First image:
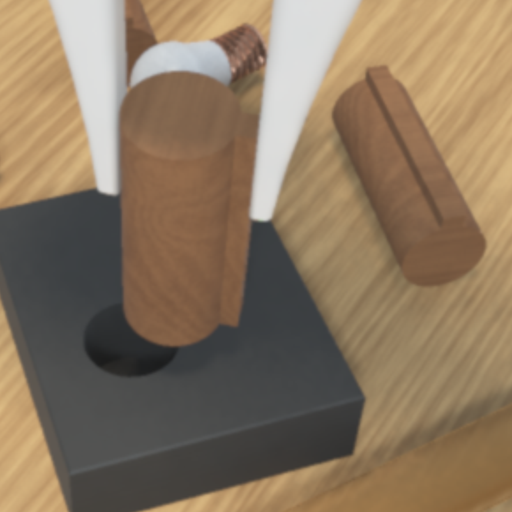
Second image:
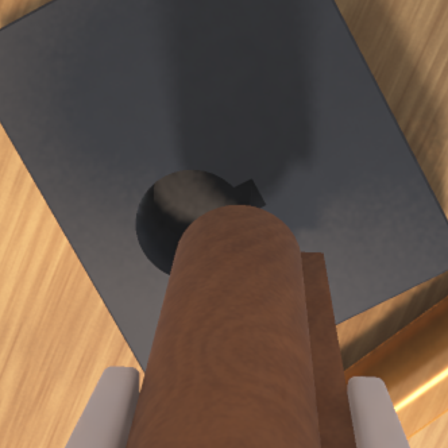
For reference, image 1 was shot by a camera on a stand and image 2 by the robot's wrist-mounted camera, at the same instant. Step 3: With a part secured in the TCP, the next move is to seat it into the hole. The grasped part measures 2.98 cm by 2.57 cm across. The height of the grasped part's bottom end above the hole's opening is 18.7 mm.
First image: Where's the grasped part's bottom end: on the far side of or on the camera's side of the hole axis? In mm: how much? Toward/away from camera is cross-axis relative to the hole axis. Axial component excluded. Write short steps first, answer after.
The first image: tip at (173, 303), hole at (131, 338)
The second image: tip at (238, 264), hole at (192, 225)
Let g be the gap along the axis, d the offset away from the first image's camera, and s the offset to the right in the first image
s ≈ 11.0 mm
In the first image it looks 8.8 mm out along the axis: 0.63 g + 0.78 d - 0.02 s = 8.8
In the second image it looks 4.3 mm out along the axis: 0.34 g - 0.82 d - 0.46 s = 4.3
Solving: g = 18.8 mm, d = -3.6 mm
Final answer: Camera's side, 3.6 mm
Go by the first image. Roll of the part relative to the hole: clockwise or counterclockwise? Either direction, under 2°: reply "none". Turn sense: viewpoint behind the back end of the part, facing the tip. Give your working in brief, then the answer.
Across its tip, its midline runs from (117, 292) to (231, 314)
Matched to the hole, that would run from (117, 318) to (229, 289)
So it's rolled about 31° clockwise
Final answer: Clockwise
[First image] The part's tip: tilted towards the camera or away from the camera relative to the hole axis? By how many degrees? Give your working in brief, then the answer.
If it were straight, the part would be seen about 41° from end-on
It's seen about 35° from end-on
Its back end leans 41 - 35 = 6° towards the camera, so its tip points away from the camera
Final answer: Away, 6°
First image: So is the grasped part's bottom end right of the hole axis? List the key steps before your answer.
Tip at (173, 303), hole at (131, 338)
Gap along the axis ≈ 18.7 mm
Pushed straight in, it lands at (172, 349)
Its miss has a component of 41.3 px right
Scale that way ≈ 3.75 px/mm
Offset = 41.3 / 3.75 = 11.0 mm
Final answer: Yes
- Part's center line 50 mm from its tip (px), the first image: (178, 174)
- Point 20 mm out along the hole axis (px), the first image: (130, 289)
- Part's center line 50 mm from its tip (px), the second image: (225, 438)
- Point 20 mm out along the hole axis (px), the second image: (180, 258)
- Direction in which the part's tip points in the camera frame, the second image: [0.01, -0.21, 0.98]
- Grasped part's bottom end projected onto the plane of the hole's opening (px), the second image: (242, 233)
